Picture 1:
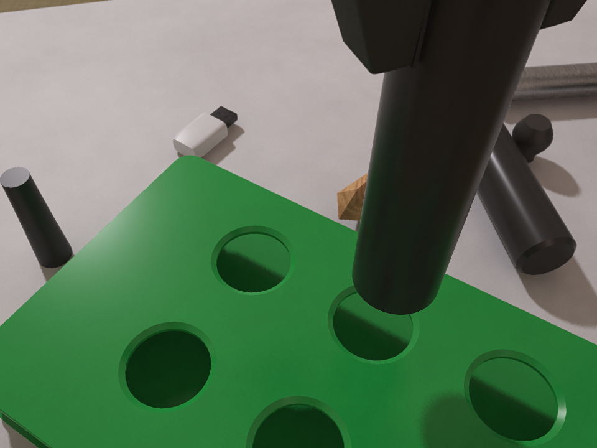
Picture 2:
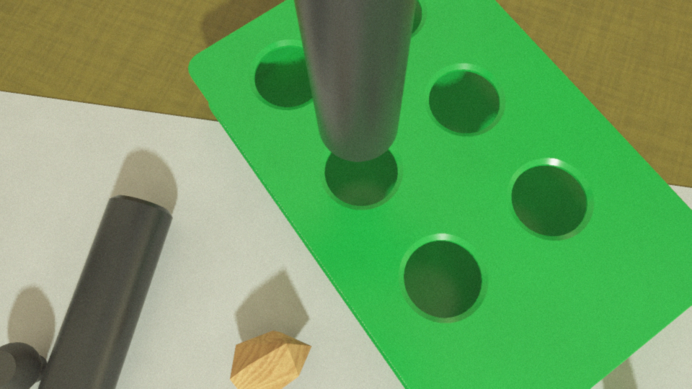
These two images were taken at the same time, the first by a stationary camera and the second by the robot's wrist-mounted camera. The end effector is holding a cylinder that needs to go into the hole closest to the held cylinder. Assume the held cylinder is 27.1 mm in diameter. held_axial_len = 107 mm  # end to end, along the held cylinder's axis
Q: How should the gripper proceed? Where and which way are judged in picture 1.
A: Shift the cylinder 3.4 mm left and 2.6 mm away from the camera. Then guide it straight in.
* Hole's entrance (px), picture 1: [373, 321]
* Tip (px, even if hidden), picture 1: [394, 280]
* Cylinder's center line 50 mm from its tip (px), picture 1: [424, 167]
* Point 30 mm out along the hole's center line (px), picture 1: [384, 274]
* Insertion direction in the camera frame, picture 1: [-0.01, 0.63, 0.77]
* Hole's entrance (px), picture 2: [361, 169]
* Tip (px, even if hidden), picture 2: [358, 126]
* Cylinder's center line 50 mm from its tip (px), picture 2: [356, 47]
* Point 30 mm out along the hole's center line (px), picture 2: [360, 140]
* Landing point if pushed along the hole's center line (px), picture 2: [359, 159]
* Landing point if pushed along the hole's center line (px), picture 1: [381, 330]
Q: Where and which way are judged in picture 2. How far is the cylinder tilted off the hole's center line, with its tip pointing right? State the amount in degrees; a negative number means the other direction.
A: 0
